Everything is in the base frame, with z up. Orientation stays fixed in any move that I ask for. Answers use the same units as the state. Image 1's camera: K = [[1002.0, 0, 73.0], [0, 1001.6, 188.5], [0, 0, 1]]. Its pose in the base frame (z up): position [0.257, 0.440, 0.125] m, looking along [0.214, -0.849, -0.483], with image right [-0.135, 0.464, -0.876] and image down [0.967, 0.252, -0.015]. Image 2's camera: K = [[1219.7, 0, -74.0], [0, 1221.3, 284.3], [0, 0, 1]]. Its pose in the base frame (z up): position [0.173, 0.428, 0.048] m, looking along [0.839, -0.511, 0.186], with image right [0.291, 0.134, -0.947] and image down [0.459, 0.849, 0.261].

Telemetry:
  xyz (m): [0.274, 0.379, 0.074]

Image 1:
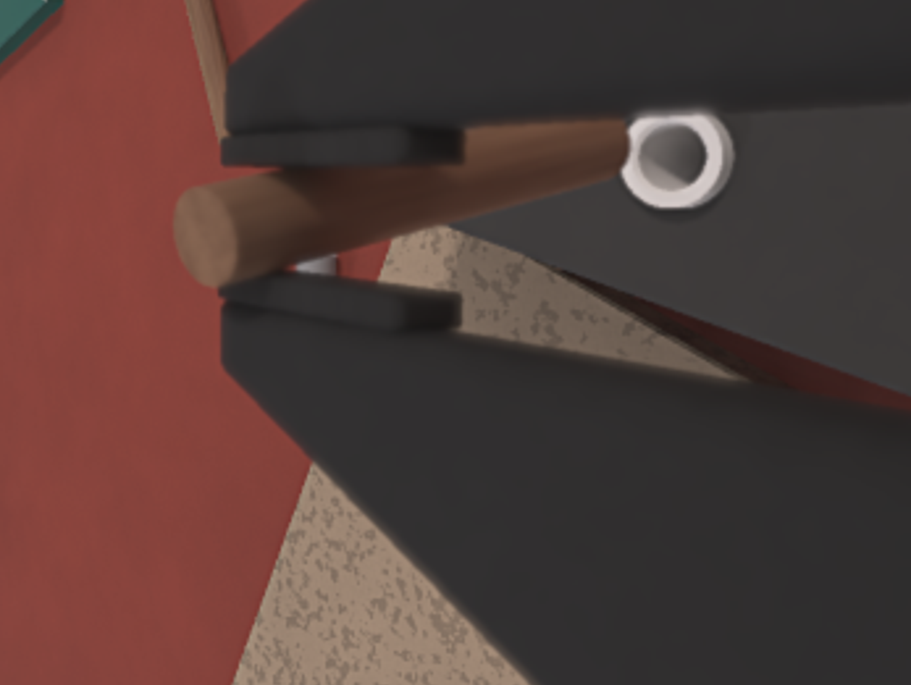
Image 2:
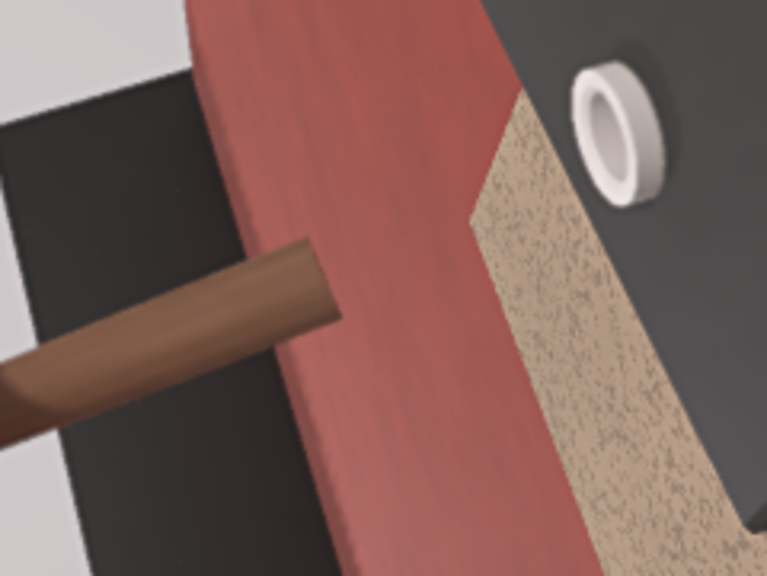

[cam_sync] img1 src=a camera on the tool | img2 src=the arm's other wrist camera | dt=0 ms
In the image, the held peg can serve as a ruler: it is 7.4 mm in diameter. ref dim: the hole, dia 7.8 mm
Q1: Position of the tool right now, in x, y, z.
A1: [0.274, 0.379, 0.074]

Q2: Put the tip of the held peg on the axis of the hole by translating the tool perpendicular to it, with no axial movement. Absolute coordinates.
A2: [0.276, 0.372, 0.074]

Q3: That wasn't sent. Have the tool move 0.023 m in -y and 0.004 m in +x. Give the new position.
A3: [0.278, 0.356, 0.074]
